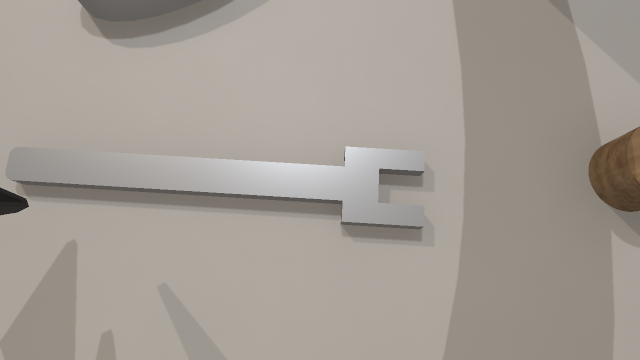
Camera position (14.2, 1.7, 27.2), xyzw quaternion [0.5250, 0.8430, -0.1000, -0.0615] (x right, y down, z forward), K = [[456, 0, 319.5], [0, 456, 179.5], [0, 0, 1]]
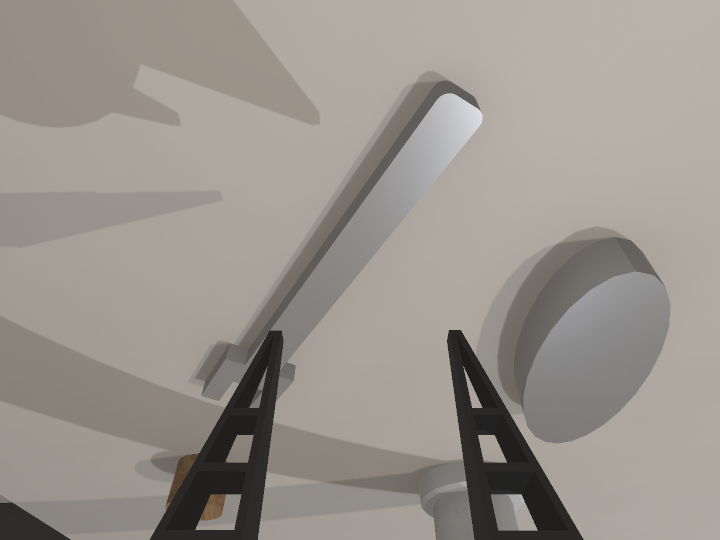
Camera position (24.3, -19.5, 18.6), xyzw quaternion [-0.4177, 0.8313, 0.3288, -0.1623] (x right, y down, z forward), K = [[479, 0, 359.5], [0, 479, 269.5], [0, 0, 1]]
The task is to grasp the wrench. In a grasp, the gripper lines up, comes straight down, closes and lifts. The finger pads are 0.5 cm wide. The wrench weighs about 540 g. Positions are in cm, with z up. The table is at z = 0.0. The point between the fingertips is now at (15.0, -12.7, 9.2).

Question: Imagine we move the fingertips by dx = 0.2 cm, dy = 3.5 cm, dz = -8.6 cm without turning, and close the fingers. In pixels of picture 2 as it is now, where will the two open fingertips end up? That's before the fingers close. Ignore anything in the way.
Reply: (247, 219) and (356, 218)

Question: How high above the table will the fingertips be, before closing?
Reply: 0.6 cm

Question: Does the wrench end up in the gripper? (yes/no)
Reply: no
